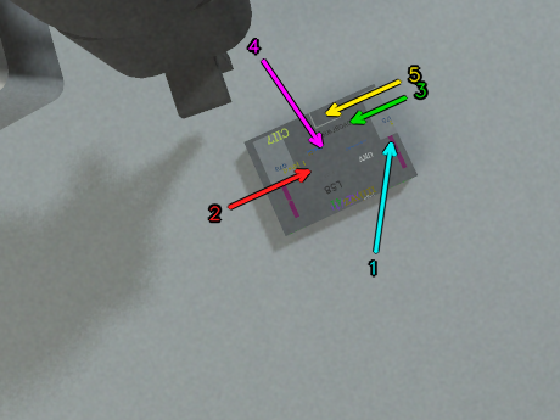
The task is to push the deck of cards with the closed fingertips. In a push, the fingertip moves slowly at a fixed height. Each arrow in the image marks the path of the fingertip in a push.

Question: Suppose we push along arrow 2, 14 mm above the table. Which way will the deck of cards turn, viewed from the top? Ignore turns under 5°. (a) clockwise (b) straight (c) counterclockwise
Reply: b
